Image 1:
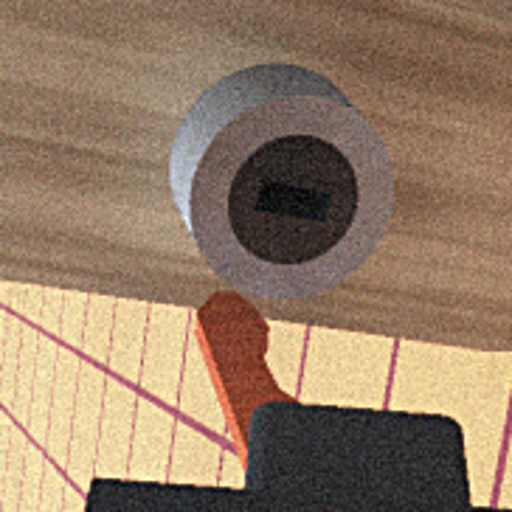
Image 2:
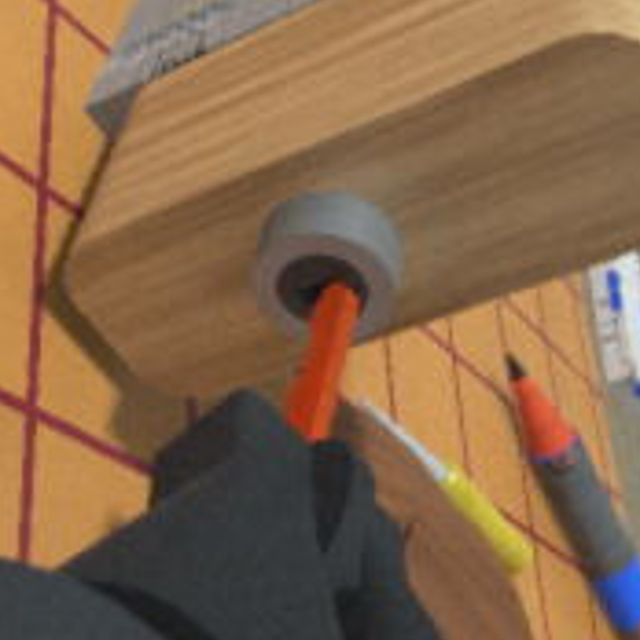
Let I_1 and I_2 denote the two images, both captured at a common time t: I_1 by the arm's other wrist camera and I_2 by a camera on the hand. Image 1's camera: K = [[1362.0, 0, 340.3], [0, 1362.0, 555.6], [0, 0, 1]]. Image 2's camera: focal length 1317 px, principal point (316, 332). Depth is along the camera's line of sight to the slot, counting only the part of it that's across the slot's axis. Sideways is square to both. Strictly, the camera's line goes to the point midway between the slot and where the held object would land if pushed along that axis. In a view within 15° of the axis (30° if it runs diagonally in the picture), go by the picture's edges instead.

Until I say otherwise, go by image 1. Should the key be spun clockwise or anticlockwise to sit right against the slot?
clockwise

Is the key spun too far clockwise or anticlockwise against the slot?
anticlockwise

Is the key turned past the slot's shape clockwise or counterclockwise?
counterclockwise

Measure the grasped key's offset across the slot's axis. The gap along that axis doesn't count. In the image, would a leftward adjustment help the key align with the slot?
No

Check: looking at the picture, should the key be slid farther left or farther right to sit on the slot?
Farther right

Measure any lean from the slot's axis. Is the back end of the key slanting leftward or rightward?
It slants leftward.

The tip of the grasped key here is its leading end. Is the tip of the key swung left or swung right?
It's swung right.

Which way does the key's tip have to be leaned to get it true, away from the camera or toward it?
Away

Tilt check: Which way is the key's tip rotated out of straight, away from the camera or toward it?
The tip is rotated 3° toward the camera.
